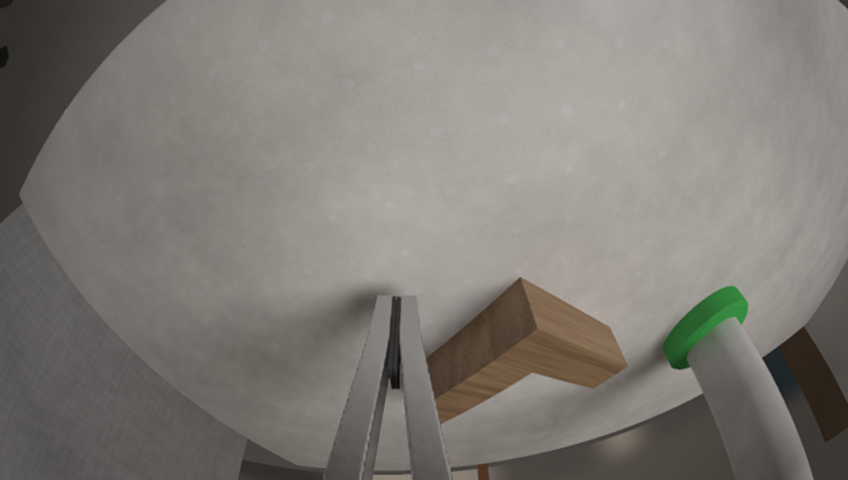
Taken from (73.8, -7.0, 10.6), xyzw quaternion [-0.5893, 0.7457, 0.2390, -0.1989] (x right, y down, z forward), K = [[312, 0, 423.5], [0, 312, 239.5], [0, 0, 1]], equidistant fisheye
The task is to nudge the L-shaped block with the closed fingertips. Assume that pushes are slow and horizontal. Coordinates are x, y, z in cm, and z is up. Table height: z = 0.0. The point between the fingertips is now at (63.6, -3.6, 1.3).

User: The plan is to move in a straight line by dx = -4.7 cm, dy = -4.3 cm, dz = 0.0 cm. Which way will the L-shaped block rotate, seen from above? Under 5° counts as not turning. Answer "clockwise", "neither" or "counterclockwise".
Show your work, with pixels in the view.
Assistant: The push goes from (397, 308) to (499, 349).
In the view, it goes mostly right.
The center of mass is at (515, 359). Projected to the push's height, it's at (514, 354).
The push's line passes through the center of mass.
Pushing right, through the center of mass, slides it with almost no turn.
Answer: neither

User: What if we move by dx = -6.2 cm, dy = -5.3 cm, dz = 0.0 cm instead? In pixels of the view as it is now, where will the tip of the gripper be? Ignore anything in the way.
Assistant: (517, 358)

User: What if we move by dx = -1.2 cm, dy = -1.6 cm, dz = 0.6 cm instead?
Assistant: (438, 329)

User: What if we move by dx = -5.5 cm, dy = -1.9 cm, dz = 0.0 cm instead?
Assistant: (457, 363)
